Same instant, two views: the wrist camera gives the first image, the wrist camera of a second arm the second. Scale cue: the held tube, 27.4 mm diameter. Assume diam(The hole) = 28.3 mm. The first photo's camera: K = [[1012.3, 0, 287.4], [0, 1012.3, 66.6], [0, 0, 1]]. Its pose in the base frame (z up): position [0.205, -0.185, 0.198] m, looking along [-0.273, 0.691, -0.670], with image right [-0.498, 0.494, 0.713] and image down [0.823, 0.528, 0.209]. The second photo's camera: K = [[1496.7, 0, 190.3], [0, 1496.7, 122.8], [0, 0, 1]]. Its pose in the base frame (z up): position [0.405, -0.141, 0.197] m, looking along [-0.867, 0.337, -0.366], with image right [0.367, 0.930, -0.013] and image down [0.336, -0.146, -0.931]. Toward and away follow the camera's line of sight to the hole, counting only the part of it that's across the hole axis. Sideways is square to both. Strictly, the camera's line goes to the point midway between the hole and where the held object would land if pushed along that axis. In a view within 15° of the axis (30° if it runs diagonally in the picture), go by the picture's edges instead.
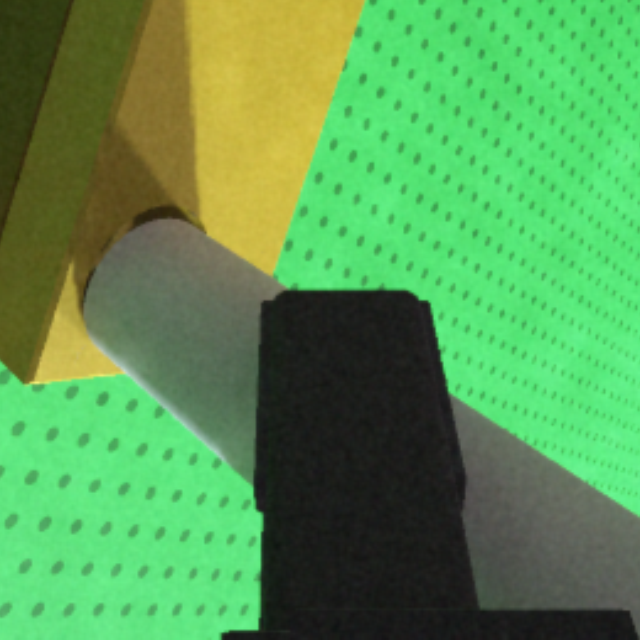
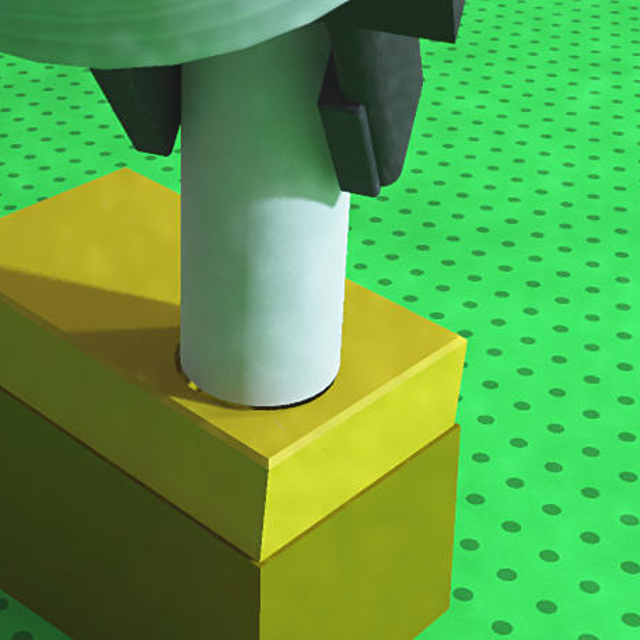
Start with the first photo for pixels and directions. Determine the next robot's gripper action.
Tilt the held tube's rear end 3° farther from the camera, pivoting on its tip. Shift the held tube 1.6 mm up in the image. Then push it straight in.

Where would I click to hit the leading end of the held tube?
(150, 289)

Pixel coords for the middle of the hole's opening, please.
(149, 276)

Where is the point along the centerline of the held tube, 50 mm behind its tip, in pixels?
(340, 434)

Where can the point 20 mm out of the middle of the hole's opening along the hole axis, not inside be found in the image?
(218, 328)

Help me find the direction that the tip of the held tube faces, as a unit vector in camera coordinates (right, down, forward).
[-0.66, -0.27, 0.70]

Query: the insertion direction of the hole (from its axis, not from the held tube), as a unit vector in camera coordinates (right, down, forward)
[-0.69, -0.30, 0.66]

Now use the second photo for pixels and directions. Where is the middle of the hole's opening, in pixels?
(255, 361)

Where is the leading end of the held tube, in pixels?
(259, 357)

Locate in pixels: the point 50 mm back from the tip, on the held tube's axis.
(268, 94)

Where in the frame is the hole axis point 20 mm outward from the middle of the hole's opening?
(264, 261)

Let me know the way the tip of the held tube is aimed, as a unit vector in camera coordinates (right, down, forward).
[-0.01, 0.89, 0.45]

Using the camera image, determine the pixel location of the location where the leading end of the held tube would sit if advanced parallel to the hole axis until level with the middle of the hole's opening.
(258, 366)

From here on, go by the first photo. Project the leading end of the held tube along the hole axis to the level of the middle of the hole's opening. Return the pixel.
(143, 284)

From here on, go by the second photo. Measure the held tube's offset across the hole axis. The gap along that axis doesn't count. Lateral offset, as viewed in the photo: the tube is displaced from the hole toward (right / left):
Right

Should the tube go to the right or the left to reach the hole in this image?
The left
